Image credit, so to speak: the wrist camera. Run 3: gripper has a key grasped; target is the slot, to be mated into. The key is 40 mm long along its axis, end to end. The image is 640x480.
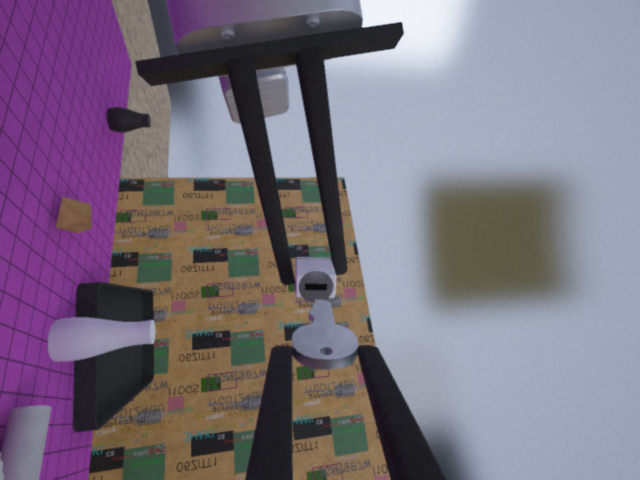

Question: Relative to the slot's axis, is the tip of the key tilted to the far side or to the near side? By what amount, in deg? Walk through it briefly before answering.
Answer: If it were straight, the key would be seen about 27° from end-on
It's seen about 27° from end-on
Its tail end leans 27 - 27 = 0°
=> 0 deg
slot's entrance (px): [316, 286]
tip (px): [318, 302]
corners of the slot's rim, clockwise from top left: [304, 283], [327, 283], [327, 290], [304, 290]
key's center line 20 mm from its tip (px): [322, 329]
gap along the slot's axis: 14.3 mm
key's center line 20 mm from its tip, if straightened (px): [322, 329]
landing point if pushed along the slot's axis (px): [316, 286]
